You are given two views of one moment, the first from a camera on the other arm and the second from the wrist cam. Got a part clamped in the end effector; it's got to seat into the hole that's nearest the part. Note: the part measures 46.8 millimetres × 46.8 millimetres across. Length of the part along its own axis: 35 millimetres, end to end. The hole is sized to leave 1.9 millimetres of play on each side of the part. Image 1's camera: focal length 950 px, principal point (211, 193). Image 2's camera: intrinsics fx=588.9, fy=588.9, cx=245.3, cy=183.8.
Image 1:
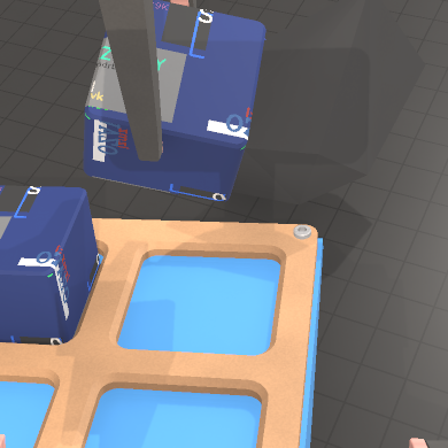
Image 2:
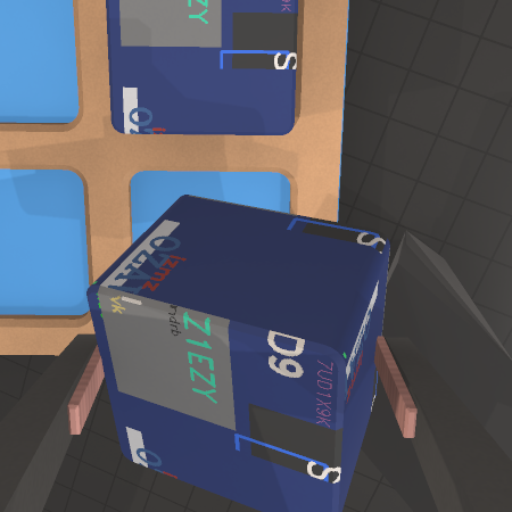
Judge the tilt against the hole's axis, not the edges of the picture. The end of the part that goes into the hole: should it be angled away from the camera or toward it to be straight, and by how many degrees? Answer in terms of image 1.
Toward the camera, 26.6°
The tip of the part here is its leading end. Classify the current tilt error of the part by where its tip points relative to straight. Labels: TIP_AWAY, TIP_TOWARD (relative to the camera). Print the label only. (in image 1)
TIP_AWAY
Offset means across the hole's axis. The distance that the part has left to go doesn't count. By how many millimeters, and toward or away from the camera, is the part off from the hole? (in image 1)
20.5 mm away from the camera.
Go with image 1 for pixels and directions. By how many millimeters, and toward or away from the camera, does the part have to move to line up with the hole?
20.5 mm toward the camera.
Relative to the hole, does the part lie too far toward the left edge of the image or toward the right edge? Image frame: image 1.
It lies too far toward the left edge.
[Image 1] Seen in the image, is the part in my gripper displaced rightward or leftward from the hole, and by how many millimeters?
Leftward, 4.4 mm
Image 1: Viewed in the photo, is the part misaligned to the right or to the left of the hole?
Left
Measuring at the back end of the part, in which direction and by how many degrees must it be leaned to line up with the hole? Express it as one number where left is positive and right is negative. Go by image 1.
+9.2°
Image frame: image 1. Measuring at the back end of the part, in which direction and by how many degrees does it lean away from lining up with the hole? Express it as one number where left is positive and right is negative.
-9.2°
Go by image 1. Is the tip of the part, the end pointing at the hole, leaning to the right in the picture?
No
